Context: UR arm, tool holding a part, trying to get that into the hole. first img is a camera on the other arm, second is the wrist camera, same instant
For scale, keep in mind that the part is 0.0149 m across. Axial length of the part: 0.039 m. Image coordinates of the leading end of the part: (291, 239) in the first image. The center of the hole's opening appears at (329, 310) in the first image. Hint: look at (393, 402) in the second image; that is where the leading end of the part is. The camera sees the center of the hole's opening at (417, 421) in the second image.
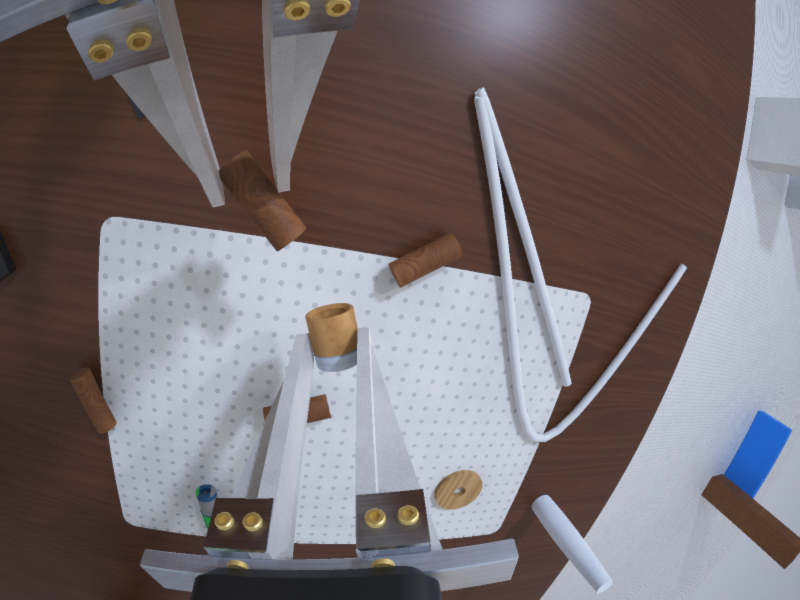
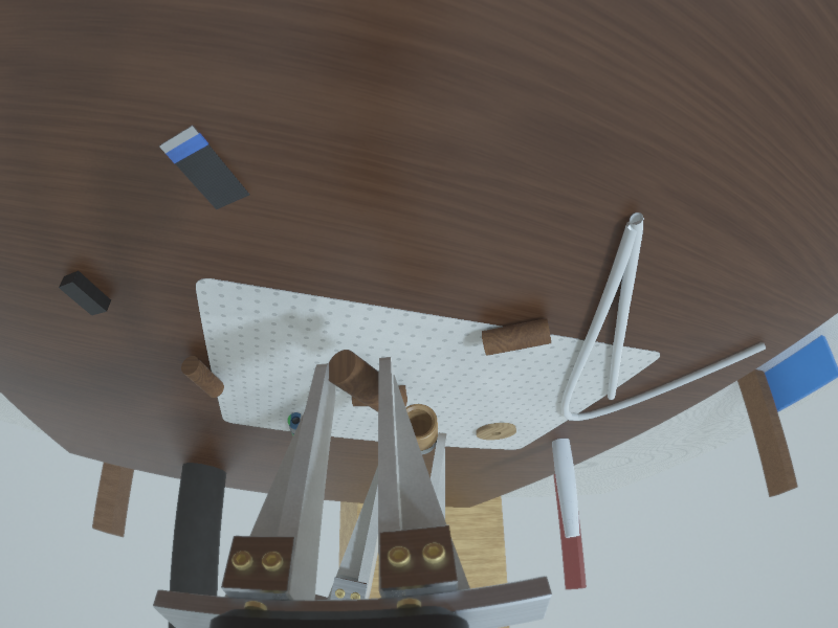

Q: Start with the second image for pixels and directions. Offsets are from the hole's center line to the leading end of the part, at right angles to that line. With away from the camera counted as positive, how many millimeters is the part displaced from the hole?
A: -3.6 mm
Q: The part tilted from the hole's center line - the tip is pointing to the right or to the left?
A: right
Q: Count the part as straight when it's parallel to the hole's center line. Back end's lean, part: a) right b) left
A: b
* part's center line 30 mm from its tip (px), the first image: (244, 179)
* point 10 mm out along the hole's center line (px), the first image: (324, 288)
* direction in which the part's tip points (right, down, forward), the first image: [0.56, 0.75, 0.36]
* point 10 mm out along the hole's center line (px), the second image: (416, 413)
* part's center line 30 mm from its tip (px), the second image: (353, 375)
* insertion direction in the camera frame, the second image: [0.05, 0.61, 0.79]
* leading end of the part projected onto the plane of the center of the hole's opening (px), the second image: (400, 430)
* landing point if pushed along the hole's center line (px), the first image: (308, 318)
